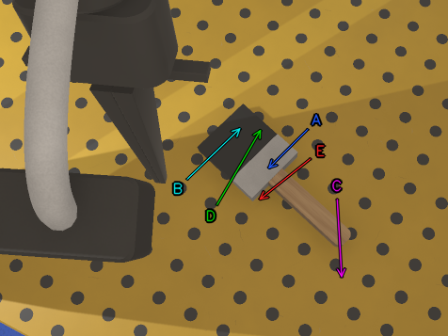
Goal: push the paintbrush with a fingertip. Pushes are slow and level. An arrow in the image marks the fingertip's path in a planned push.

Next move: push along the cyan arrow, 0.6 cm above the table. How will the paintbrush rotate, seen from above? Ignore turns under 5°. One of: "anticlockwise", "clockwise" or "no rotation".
clockwise
